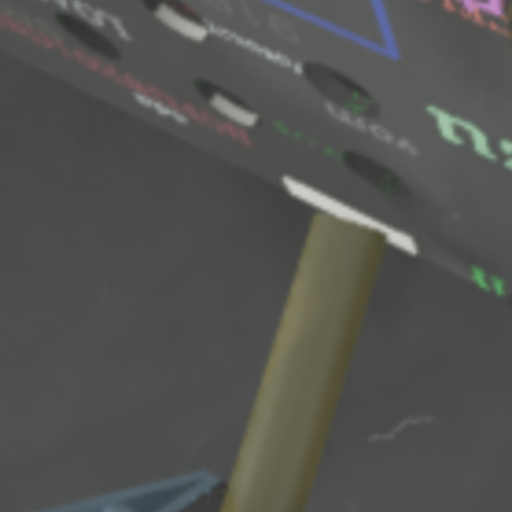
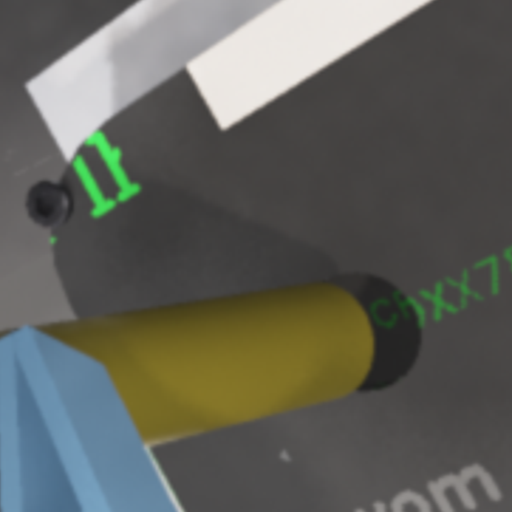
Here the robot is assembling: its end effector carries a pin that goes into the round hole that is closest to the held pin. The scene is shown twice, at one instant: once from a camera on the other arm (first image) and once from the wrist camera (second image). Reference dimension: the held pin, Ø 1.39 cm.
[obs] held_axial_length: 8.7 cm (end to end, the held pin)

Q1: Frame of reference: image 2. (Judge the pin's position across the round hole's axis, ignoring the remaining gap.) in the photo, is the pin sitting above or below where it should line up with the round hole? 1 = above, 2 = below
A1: 1

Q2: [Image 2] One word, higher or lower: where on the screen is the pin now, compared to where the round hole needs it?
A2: higher

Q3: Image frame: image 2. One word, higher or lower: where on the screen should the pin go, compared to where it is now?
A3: lower

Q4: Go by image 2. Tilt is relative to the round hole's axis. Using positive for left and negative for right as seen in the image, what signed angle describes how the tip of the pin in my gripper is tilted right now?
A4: -16°

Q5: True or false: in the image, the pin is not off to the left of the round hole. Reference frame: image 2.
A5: False

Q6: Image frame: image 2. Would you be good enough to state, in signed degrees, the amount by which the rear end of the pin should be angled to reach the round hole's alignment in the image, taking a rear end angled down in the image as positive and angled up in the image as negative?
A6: +4°
